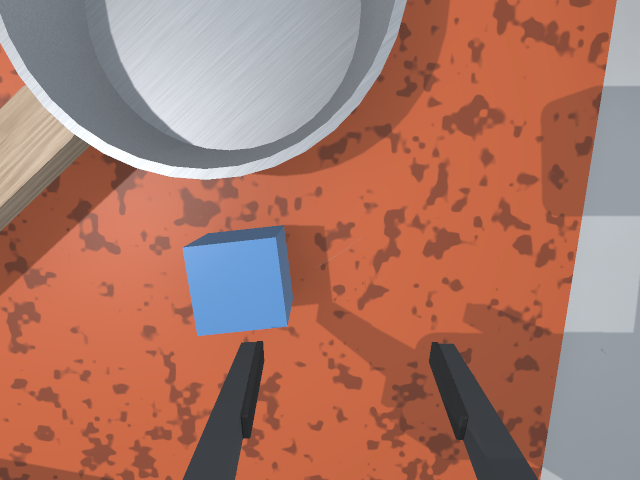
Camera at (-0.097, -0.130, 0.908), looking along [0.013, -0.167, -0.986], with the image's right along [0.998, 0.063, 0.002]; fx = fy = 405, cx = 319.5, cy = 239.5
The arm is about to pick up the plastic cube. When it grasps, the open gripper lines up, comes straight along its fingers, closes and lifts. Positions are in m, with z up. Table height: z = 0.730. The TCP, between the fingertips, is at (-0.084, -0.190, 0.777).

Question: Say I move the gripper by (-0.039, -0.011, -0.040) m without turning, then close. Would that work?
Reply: No

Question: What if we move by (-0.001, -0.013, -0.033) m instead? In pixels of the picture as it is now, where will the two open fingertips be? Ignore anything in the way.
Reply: (269, 344) and (402, 345)

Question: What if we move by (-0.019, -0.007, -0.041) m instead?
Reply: (234, 322) and (362, 323)
